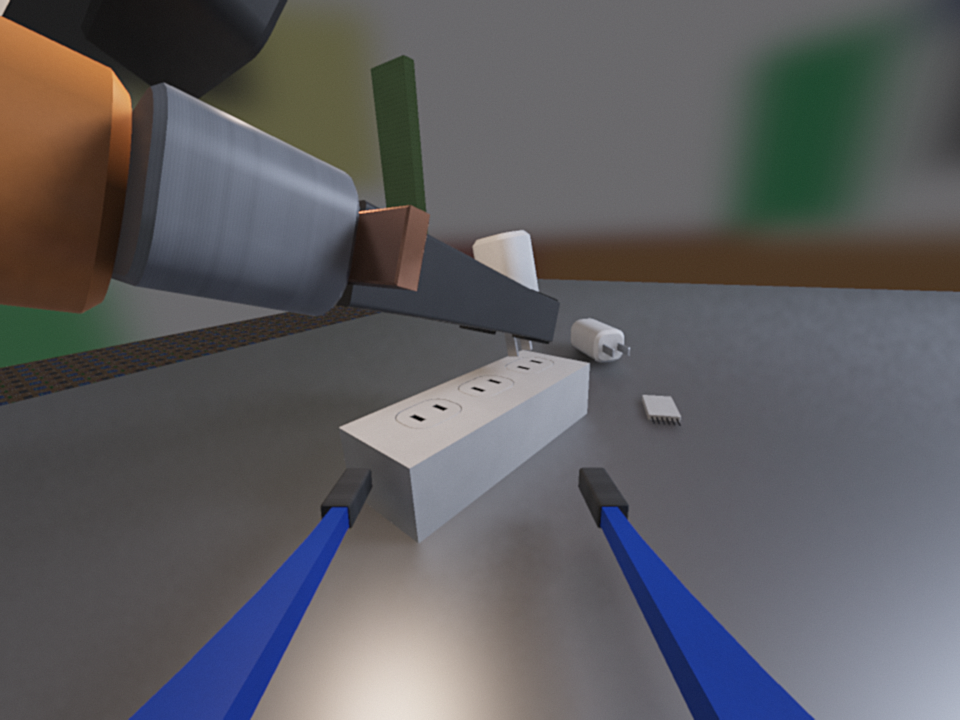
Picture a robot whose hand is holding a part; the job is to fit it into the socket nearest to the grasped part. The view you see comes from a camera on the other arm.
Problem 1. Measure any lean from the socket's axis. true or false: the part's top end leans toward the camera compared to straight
false

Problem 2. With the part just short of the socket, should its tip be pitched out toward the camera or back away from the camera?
Back away from the camera

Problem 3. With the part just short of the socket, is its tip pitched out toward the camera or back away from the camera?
Out toward the camera

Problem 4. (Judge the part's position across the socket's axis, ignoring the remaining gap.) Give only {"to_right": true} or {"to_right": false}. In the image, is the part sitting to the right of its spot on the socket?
{"to_right": false}

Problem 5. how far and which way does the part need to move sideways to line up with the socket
5 mm right

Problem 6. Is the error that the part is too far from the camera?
No

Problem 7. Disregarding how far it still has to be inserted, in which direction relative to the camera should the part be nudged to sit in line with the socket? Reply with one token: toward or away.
away

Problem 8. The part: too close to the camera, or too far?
Too close

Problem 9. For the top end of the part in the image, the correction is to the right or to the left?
right
